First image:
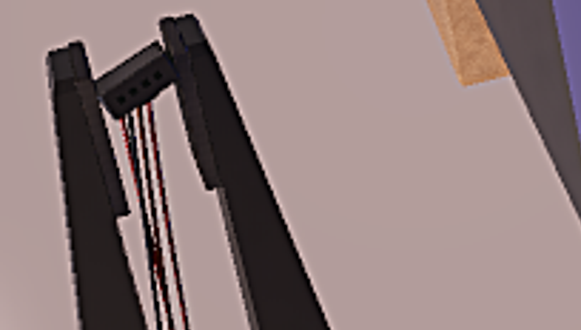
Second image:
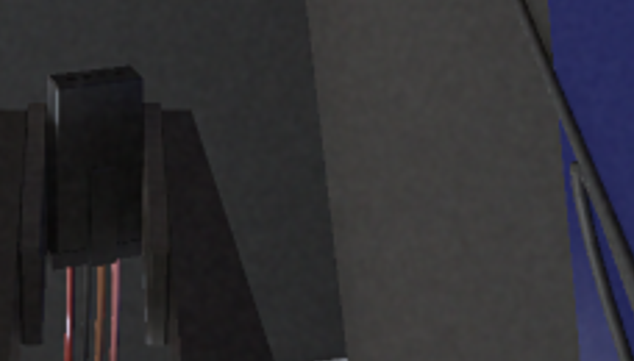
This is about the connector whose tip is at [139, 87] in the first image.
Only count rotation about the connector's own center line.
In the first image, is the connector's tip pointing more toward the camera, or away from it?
Toward
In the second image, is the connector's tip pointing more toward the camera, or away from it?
Toward
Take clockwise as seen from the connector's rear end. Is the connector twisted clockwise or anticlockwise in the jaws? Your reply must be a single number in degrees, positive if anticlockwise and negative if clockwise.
-18
